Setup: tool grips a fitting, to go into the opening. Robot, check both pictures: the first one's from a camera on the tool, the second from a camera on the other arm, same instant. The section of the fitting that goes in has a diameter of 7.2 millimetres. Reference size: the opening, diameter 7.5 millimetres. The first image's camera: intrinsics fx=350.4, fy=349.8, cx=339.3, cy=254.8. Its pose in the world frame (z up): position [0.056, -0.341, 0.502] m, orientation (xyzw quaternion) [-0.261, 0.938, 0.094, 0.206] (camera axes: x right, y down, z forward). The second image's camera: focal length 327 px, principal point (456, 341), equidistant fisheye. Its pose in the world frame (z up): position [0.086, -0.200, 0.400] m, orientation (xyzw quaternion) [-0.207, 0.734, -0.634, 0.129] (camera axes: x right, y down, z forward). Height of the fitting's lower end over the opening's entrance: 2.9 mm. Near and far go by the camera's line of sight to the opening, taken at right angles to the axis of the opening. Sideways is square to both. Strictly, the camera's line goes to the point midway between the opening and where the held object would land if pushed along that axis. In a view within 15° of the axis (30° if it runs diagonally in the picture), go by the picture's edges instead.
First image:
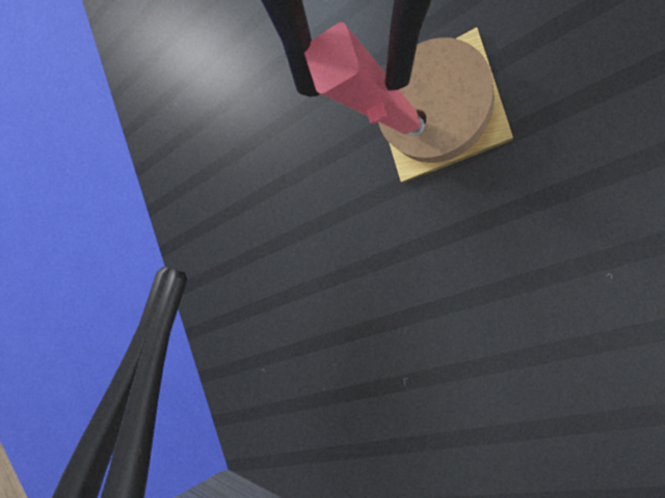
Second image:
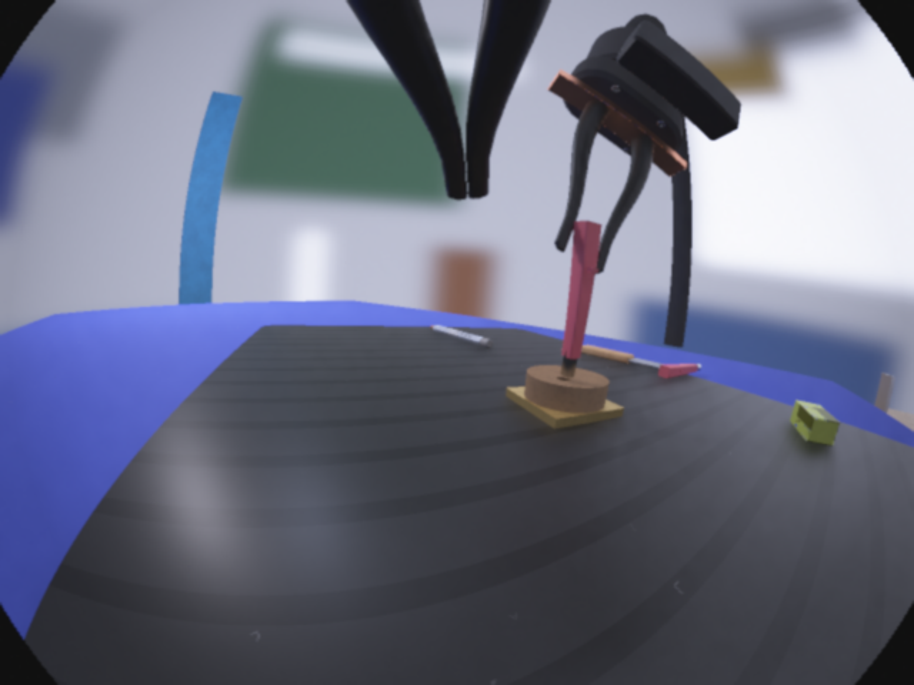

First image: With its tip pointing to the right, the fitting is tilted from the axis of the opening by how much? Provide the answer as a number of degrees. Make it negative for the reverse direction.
-1
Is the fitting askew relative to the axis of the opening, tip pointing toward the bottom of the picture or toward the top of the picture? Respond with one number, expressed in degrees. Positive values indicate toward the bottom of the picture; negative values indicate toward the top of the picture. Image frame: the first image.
-4
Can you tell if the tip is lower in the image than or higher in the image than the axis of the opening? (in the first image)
Lower
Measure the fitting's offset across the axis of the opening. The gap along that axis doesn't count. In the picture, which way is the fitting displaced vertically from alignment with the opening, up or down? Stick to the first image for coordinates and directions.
Down
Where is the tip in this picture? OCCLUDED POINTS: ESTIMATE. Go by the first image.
(415, 126)
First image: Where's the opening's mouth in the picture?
(417, 119)
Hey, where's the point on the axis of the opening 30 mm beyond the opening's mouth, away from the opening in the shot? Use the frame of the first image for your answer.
(394, 93)
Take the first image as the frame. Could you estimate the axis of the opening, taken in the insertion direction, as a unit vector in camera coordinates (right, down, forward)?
[0.44, -0.07, 0.90]
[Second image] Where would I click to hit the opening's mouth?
(564, 378)
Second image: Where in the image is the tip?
(567, 375)
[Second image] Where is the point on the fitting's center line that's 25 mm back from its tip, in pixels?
(575, 325)
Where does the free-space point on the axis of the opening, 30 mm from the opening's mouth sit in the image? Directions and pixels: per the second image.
(571, 319)
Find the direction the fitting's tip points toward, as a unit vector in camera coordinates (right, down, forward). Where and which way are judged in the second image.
[-0.09, 0.97, 0.23]
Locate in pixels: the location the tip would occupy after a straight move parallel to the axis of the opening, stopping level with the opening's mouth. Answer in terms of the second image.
(566, 380)
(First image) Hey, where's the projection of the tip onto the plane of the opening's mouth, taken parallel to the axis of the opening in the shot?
(417, 128)
